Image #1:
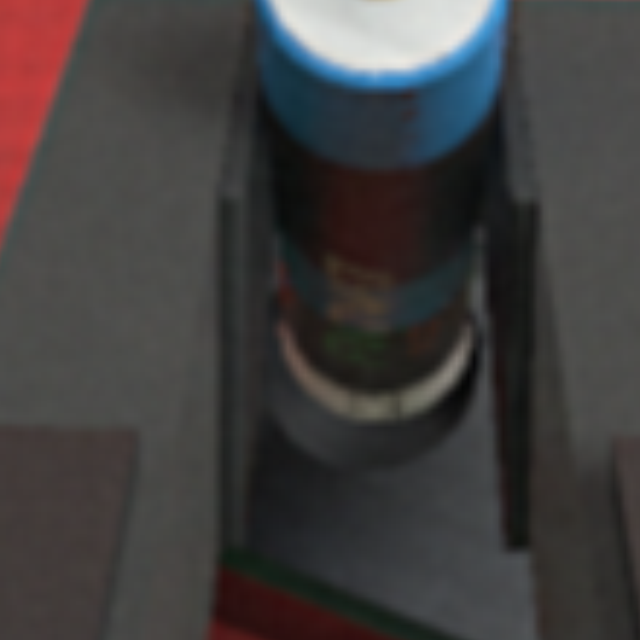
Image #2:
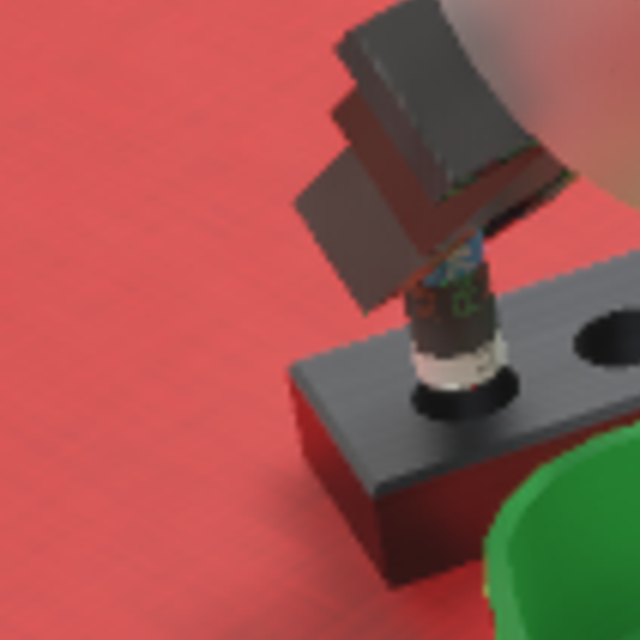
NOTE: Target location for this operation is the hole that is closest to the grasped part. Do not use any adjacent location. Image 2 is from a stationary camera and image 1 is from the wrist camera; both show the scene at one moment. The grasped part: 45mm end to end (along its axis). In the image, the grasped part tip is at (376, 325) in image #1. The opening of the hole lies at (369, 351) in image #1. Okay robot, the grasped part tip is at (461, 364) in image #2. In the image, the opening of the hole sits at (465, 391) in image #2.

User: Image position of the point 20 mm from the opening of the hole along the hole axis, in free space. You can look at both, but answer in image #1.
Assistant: (383, 213)
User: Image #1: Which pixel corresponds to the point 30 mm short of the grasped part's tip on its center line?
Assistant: (379, 104)
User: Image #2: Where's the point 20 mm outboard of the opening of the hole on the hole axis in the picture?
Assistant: (439, 244)
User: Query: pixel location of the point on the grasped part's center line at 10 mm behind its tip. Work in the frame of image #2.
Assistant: (447, 293)
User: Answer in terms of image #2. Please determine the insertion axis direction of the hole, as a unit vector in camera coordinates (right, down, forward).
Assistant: [0.12, 0.87, 0.48]
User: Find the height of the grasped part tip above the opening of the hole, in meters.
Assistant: 0.0034 m
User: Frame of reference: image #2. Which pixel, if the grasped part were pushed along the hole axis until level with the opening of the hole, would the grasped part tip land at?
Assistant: (465, 389)
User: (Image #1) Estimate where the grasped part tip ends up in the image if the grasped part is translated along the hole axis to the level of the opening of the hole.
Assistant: (374, 346)
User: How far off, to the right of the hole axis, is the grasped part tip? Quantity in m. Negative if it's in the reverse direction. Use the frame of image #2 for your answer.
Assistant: 0.0001
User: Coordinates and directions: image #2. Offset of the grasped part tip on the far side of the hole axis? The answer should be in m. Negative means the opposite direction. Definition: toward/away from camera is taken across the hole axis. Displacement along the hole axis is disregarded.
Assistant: 0.0004
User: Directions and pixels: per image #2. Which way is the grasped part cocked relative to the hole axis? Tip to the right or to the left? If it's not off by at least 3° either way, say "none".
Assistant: none
